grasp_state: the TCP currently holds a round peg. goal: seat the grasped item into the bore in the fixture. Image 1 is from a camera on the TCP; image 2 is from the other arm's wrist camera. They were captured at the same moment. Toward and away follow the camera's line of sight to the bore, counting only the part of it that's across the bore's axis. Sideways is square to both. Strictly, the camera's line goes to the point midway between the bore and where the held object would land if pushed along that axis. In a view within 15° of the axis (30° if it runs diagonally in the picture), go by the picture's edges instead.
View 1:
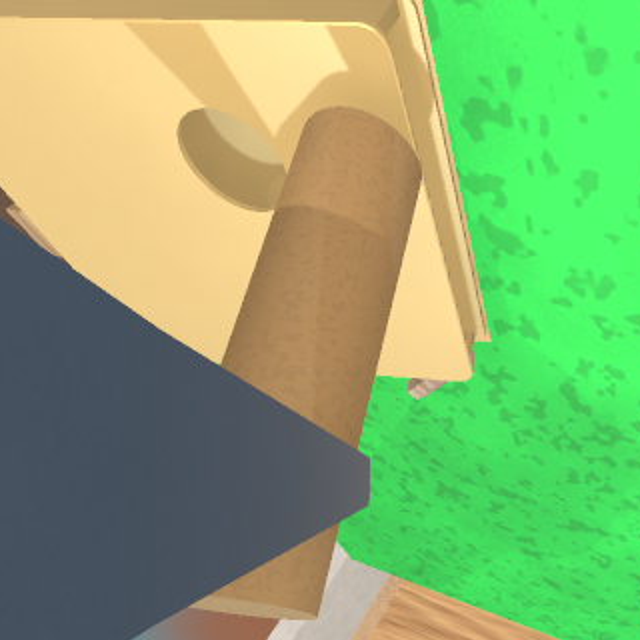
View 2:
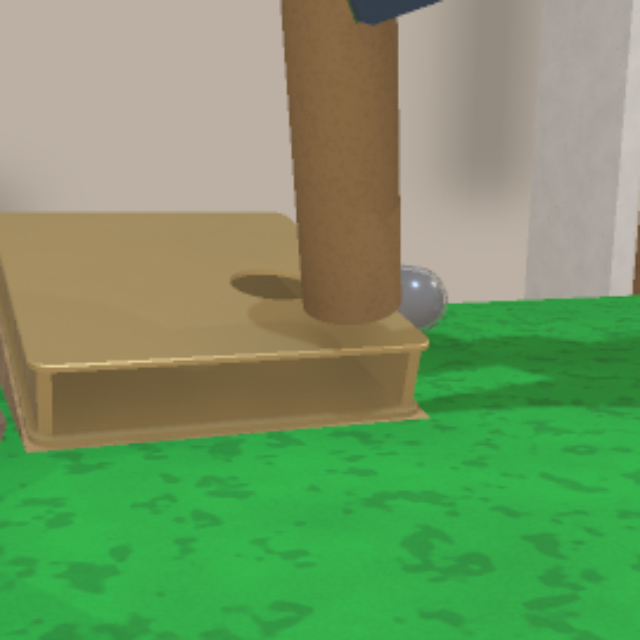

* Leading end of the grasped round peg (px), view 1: [363, 161]
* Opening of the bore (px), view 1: [234, 163]
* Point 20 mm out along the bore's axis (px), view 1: [192, 217]
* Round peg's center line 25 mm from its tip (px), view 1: [335, 259]
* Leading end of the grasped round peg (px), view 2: [352, 301]
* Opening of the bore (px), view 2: [272, 283]
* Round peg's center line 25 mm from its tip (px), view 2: [347, 200]
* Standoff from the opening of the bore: 9 mm
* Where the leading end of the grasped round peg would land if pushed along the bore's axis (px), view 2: [347, 335]
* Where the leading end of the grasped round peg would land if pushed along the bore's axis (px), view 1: [376, 138]
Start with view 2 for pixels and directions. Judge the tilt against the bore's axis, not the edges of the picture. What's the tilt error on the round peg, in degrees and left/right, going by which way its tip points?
10° right
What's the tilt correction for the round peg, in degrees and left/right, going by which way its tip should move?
10° left
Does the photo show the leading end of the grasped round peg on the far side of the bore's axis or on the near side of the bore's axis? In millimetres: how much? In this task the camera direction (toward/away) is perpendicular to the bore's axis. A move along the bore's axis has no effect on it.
30 mm to the near side
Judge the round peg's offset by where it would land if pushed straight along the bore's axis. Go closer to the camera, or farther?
Farther.
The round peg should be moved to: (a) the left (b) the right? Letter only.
a
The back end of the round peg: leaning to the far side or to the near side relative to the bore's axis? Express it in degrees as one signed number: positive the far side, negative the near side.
-6
